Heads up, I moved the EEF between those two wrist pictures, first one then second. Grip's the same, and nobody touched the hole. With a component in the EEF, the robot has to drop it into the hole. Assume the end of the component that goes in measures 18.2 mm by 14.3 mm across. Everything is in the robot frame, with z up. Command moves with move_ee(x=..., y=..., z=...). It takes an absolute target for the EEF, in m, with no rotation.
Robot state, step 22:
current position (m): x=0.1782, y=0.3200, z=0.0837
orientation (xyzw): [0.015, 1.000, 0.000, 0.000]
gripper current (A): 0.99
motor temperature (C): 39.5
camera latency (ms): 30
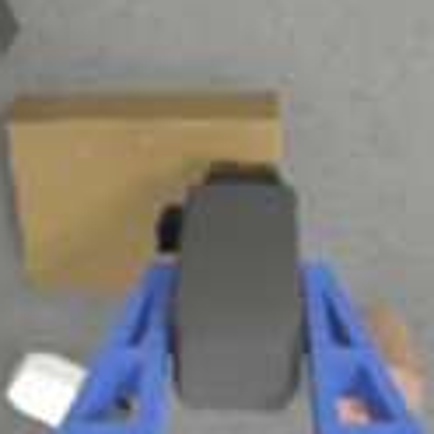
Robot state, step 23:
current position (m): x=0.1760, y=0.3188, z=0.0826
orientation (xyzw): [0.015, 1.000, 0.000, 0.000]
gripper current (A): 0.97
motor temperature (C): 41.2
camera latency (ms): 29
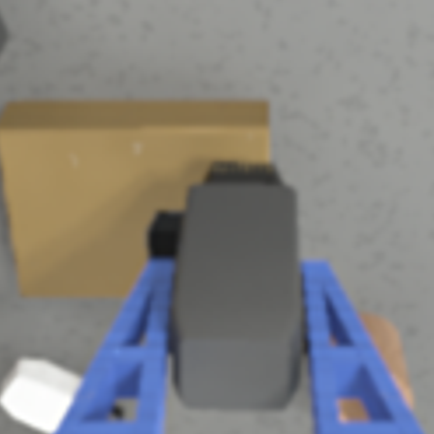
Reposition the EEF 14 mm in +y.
move_ee(x=0.1760, y=0.3328, z=0.0826)
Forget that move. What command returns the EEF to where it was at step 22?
move_ee(x=0.1782, y=0.3200, z=0.0837)
